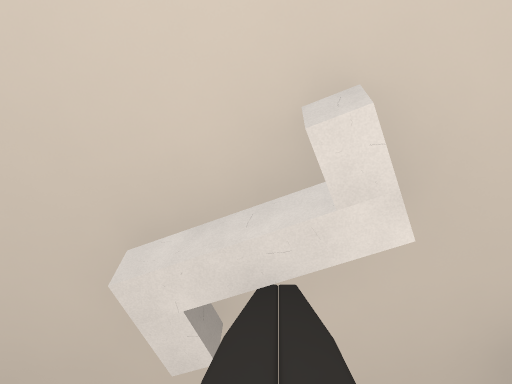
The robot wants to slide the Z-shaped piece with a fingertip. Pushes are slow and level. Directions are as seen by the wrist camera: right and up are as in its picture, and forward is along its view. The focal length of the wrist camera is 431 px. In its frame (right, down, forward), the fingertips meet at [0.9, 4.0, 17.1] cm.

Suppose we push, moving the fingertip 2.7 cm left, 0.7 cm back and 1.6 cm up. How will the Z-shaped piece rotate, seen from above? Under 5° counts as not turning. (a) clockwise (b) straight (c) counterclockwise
a

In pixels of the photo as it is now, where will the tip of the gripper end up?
[207, 253]

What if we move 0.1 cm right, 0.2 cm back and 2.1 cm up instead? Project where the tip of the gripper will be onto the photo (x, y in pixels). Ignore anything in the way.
[281, 238]

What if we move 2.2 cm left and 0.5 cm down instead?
[221, 304]

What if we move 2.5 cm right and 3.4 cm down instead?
[341, 378]

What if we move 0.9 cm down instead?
[278, 313]

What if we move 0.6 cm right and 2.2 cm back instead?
[300, 306]

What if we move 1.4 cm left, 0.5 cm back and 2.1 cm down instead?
[241, 350]
